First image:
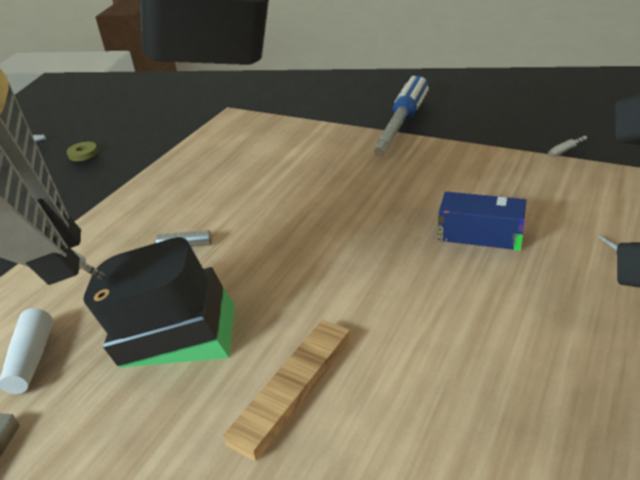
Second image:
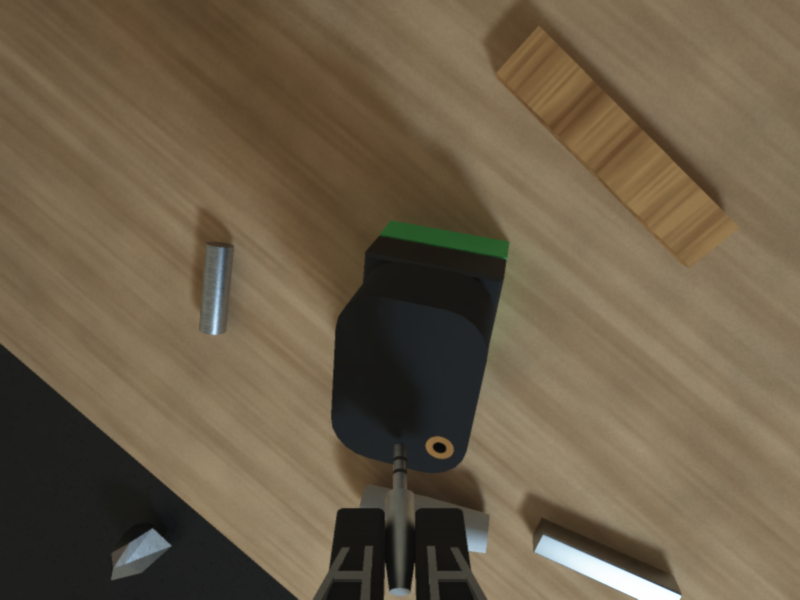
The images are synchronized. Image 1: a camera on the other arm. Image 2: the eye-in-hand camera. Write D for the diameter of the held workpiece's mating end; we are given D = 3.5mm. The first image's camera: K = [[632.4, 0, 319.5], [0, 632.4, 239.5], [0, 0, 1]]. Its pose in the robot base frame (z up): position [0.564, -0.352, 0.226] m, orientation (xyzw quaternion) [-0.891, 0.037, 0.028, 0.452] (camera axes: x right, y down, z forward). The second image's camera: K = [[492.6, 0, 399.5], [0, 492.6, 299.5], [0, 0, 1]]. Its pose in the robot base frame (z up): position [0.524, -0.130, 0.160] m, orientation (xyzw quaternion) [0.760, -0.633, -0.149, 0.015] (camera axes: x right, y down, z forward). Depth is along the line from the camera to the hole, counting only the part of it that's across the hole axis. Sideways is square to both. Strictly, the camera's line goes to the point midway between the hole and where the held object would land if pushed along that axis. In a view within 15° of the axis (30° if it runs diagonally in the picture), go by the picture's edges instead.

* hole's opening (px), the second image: (439, 447)
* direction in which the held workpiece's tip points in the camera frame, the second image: [0.00, -0.66, 0.75]
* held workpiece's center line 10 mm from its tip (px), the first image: (87, 267)
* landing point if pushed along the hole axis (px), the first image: (105, 281)
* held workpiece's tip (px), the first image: (103, 277)
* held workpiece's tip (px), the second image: (400, 445)

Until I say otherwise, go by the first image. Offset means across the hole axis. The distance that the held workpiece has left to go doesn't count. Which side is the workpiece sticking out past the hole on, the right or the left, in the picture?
right
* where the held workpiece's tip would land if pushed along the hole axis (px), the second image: (402, 439)
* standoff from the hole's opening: 2 mm
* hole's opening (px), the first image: (101, 295)
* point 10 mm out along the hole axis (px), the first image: (90, 279)

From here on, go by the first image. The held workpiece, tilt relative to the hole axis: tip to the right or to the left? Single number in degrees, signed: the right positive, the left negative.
+20
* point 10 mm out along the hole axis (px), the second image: (432, 475)

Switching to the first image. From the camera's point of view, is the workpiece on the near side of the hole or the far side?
The far side.

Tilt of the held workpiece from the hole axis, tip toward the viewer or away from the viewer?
away

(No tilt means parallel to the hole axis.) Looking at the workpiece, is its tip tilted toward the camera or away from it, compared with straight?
away

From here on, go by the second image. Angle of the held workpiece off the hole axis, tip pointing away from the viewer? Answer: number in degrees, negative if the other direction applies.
-13

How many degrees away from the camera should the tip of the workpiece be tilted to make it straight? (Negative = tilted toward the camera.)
13°
